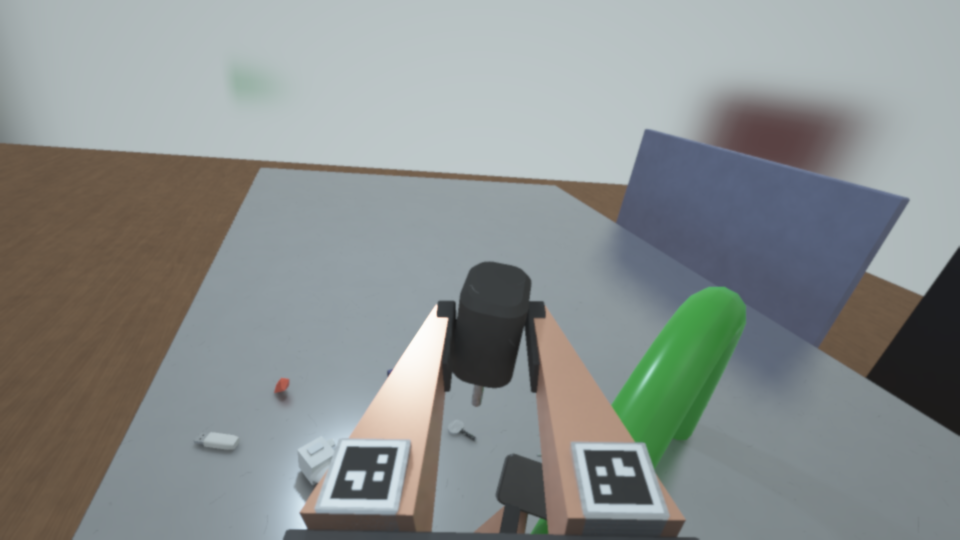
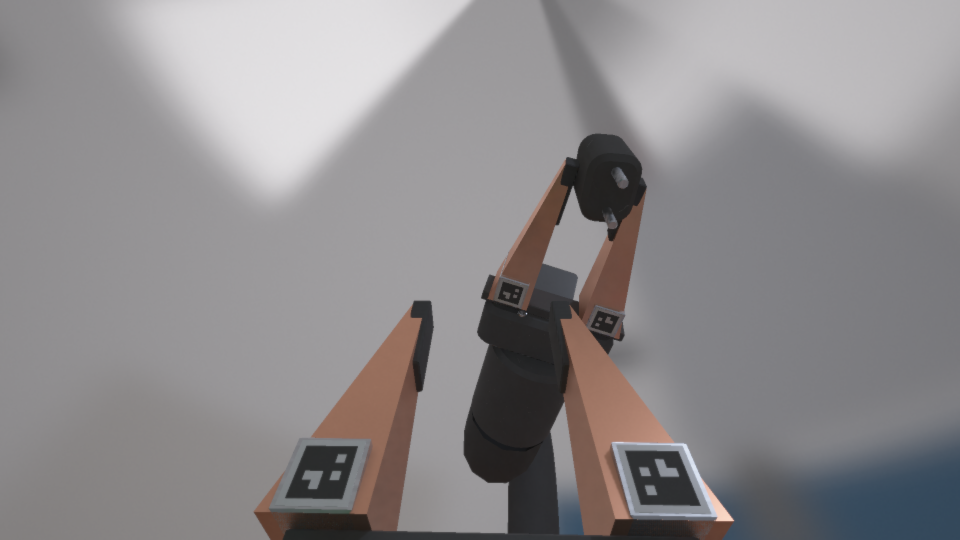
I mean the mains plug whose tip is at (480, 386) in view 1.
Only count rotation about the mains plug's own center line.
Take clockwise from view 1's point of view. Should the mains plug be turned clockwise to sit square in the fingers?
no
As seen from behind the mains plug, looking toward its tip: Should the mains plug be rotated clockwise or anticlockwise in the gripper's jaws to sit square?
anticlockwise
